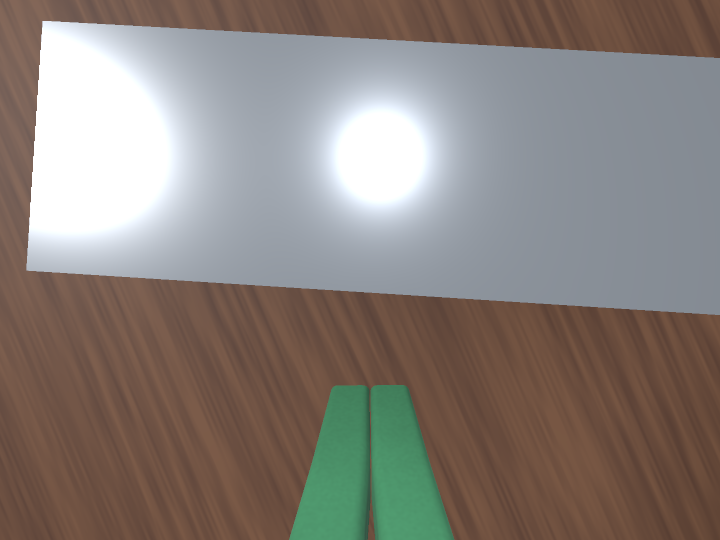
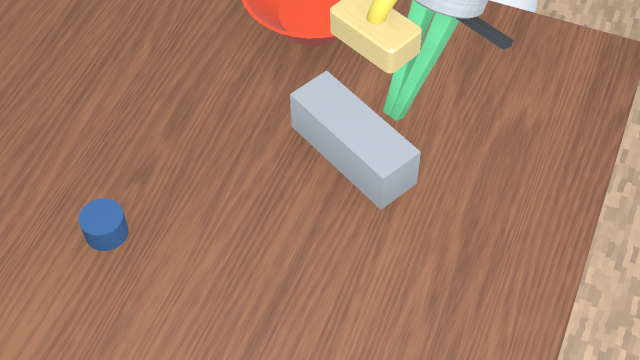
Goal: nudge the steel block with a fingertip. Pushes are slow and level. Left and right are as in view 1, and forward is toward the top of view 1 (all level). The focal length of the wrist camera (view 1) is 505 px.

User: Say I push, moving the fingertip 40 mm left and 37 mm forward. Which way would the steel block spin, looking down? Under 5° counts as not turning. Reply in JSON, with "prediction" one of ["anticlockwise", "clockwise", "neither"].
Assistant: {"prediction": "clockwise"}

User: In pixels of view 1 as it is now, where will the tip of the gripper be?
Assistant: [172, 223]
